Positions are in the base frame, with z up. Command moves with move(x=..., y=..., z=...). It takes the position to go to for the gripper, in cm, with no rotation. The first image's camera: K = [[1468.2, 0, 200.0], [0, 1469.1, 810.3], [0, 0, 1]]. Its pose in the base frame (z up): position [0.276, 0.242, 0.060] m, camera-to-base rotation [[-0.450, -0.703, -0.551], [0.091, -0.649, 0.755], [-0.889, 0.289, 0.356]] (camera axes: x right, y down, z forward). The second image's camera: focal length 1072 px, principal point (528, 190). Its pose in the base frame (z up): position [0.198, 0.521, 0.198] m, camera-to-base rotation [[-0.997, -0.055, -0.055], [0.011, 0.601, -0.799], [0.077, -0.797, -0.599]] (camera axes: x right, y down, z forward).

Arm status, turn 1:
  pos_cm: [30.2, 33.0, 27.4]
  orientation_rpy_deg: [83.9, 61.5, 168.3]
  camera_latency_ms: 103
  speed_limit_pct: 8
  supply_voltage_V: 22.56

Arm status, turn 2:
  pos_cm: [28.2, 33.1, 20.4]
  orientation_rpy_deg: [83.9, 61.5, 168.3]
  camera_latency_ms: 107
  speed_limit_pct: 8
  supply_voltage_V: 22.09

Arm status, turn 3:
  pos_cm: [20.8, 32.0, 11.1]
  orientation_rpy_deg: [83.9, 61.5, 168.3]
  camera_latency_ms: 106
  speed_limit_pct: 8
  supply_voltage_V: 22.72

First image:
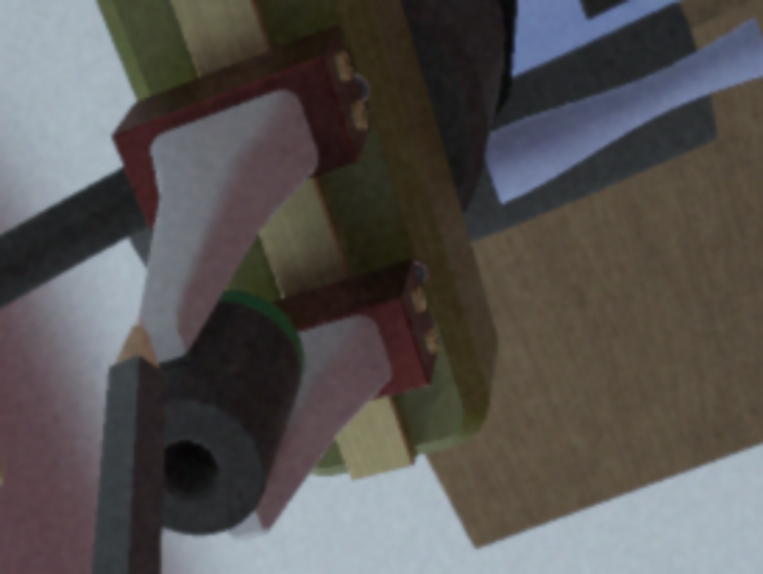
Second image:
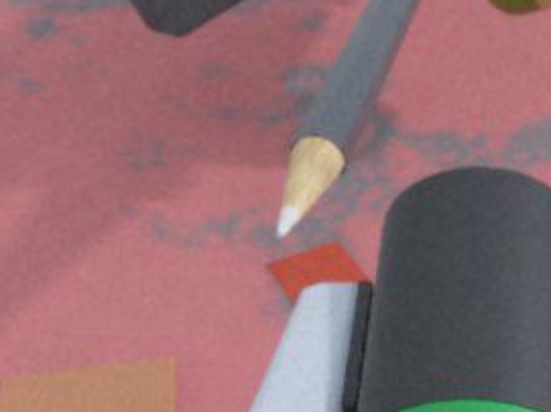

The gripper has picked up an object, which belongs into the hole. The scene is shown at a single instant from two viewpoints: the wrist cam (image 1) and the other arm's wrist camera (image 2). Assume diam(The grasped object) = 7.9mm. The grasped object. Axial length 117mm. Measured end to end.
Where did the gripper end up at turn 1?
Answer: [30.2, 33.0, 27.4]
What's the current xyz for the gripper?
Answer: [20.8, 32.0, 11.1]
